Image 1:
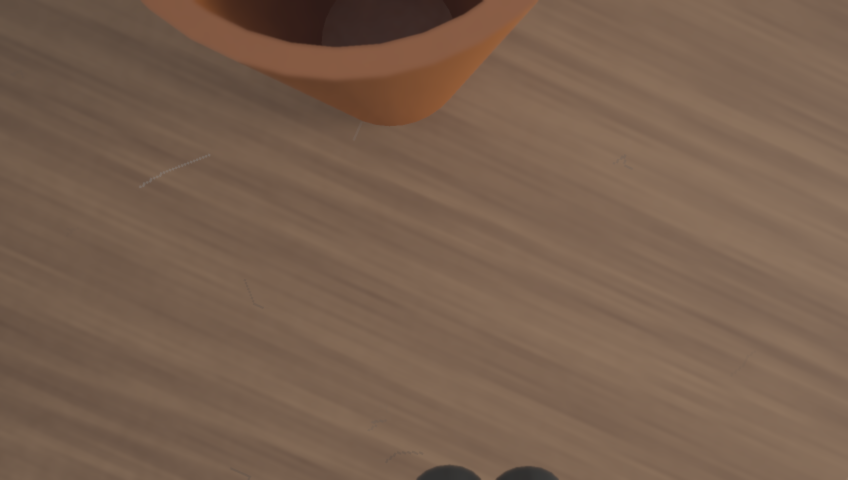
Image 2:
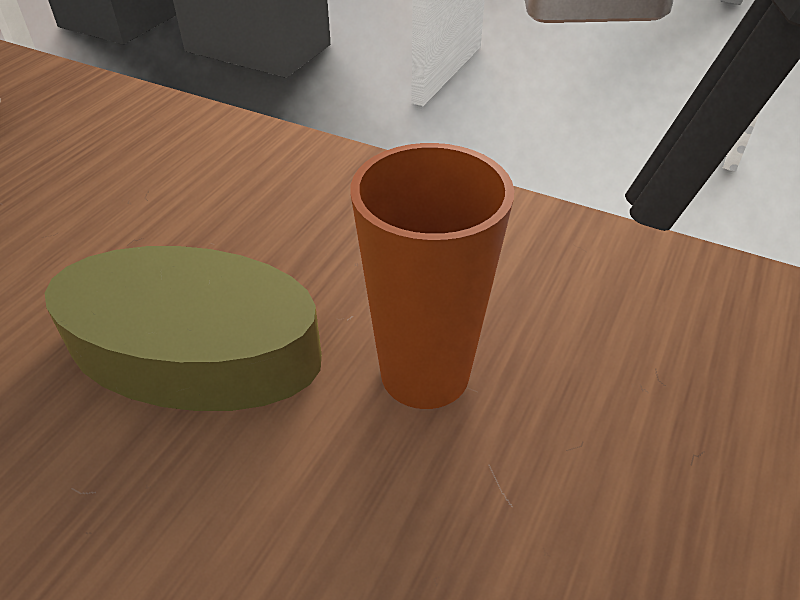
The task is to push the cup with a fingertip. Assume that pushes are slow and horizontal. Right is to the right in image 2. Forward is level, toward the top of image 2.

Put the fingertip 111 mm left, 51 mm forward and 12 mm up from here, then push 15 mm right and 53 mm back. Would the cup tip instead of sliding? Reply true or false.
true
